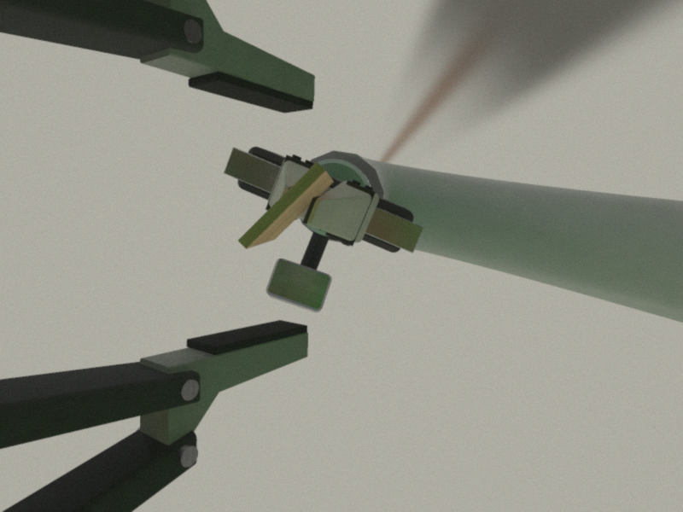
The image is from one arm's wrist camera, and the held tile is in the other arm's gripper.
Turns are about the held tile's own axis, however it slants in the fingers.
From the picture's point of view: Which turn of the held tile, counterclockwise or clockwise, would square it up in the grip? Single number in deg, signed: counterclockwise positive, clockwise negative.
+23

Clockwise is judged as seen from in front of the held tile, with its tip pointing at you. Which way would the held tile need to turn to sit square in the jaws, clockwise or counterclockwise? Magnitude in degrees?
counterclockwise, 23°

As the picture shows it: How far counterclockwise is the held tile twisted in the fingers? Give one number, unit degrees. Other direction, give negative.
-23

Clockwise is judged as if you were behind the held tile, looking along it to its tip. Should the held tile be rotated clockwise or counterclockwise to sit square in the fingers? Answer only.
clockwise
